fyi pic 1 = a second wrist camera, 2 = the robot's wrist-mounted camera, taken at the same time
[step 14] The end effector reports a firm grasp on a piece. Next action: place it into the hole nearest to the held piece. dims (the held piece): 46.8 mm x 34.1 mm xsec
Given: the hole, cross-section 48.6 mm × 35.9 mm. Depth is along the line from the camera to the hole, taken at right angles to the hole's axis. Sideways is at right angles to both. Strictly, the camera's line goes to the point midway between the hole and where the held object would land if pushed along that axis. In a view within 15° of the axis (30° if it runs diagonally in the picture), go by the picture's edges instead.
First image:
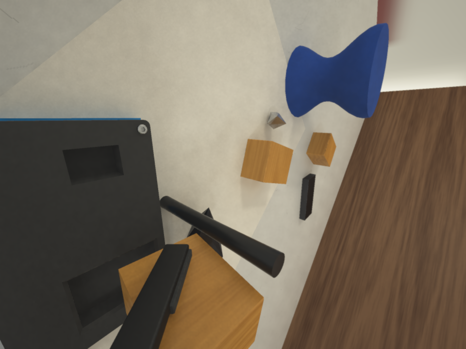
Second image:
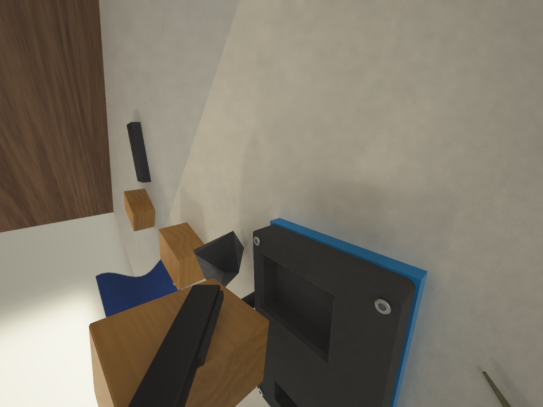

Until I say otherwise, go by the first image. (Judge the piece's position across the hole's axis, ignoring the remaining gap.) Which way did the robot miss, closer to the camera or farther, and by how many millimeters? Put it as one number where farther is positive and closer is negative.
-6 mm
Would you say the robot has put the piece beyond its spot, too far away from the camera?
No
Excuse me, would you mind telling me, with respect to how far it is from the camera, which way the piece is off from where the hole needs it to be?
Too near the camera
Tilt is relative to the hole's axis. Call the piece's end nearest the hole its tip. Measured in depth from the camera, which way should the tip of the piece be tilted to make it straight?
Away from the camera
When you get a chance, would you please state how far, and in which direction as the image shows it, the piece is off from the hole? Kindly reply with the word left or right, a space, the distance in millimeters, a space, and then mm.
right 21 mm
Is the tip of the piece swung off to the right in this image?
Yes.
